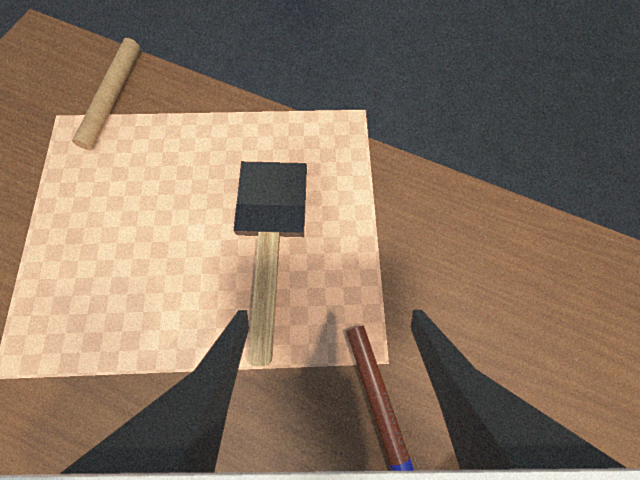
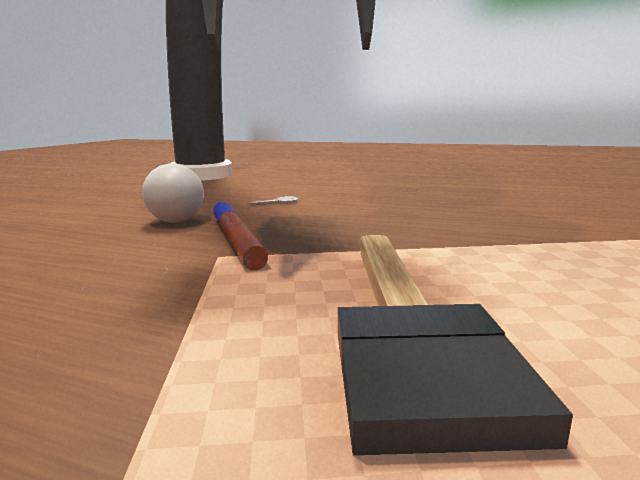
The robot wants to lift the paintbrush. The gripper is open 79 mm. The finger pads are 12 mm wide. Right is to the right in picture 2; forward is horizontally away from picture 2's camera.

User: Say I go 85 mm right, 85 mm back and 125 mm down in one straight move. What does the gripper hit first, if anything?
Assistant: The paintbrush
